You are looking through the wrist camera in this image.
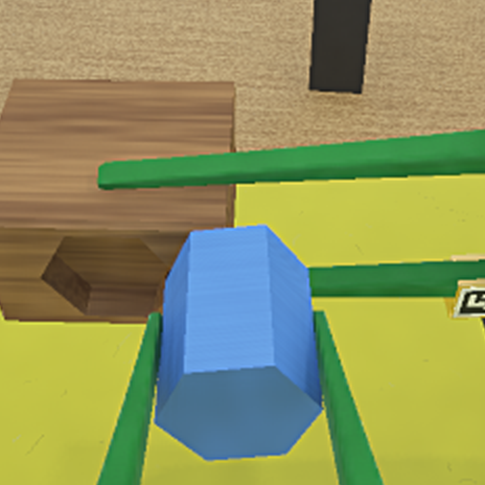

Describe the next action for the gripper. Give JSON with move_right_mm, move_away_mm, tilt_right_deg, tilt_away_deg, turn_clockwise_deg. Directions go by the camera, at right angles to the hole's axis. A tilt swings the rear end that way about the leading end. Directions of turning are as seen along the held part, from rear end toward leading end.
{"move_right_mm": -33.3, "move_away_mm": 12.8, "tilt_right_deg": -2, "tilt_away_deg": 7, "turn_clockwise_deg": 6}
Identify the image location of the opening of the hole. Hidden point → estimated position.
[110, 279]
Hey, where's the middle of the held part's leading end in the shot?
[236, 275]
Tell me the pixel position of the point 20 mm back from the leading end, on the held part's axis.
[236, 331]
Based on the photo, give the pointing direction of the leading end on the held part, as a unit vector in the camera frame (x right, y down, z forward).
[-0.02, -0.69, 0.72]
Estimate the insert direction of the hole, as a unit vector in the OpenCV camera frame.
[0.03, -0.77, 0.64]
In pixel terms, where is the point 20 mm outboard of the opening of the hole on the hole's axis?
[100, 338]
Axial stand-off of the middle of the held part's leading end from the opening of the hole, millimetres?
4 mm
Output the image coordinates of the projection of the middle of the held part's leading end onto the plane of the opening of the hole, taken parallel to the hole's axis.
[236, 264]
